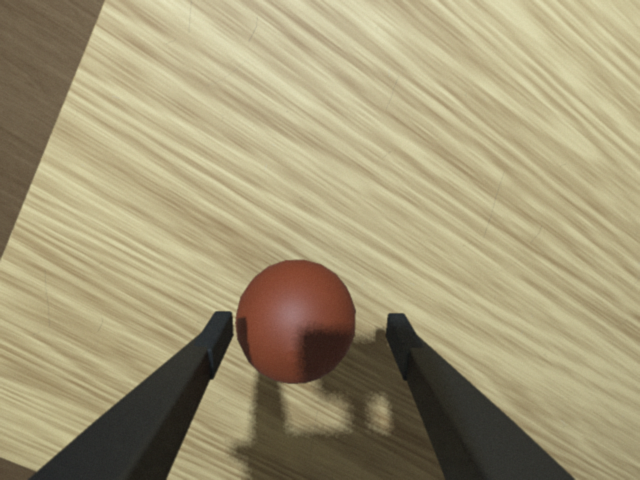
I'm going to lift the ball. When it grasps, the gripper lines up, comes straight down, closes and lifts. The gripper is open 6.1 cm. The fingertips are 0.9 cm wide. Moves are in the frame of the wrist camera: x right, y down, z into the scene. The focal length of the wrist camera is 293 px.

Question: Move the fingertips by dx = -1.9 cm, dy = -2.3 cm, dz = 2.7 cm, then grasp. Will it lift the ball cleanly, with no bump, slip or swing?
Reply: No
